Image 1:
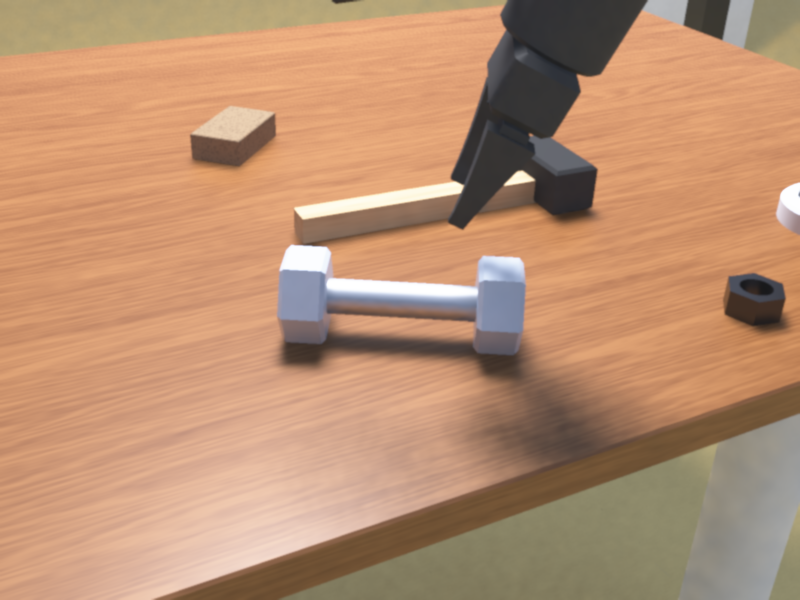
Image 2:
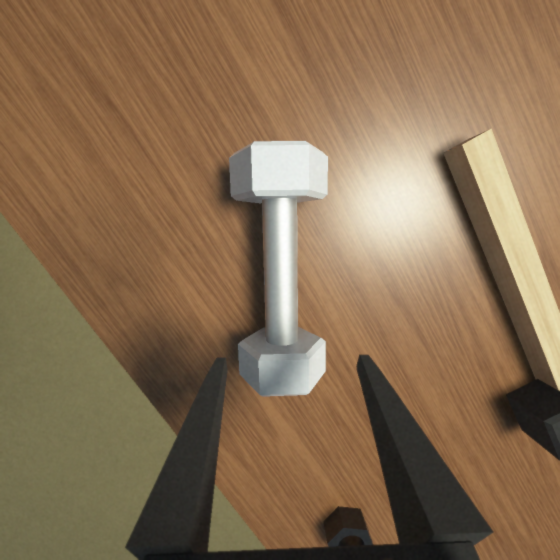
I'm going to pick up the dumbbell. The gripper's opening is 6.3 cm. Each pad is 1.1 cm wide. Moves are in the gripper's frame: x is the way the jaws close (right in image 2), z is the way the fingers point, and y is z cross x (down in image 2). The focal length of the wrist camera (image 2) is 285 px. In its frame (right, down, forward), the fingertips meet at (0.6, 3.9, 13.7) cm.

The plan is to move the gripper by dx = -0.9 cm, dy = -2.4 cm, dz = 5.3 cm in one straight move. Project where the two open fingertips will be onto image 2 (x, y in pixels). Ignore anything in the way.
(217, 262) and (326, 261)

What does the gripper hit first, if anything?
Nothing

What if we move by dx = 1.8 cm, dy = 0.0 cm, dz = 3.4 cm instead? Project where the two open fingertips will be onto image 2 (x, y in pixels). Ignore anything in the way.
(264, 314) and (373, 312)

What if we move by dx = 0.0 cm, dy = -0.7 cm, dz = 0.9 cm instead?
(227, 337) and (355, 335)
